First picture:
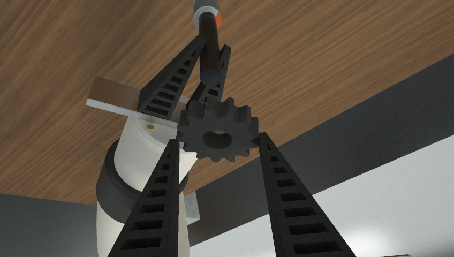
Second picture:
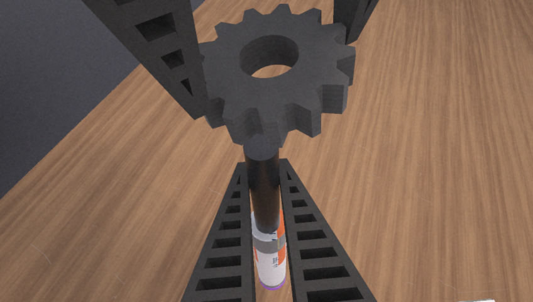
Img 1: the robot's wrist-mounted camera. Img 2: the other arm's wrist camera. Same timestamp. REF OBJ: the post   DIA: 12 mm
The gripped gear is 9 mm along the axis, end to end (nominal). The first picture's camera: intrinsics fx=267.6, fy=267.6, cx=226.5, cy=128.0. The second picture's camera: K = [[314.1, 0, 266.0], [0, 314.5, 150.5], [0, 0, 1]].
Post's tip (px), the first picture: (211, 77)
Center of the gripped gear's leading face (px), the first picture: (218, 124)
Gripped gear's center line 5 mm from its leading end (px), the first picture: (217, 132)
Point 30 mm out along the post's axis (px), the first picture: (213, 119)
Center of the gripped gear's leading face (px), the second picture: (273, 84)
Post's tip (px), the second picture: (261, 145)
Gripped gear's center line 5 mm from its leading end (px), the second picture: (270, 69)
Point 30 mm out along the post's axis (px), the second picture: (254, 74)
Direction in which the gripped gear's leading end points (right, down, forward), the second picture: [0.15, 0.53, 0.83]
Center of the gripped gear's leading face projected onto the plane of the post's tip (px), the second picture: (275, 153)
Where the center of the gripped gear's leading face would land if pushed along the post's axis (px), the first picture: (215, 84)
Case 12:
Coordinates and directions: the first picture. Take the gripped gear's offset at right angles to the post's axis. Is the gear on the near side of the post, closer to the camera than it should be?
No
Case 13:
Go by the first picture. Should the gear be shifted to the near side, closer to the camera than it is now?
Yes
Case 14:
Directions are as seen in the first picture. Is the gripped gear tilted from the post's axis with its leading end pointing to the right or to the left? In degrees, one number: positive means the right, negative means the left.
8
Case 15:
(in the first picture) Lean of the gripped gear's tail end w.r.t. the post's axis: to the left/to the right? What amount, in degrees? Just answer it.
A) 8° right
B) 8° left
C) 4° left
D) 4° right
B
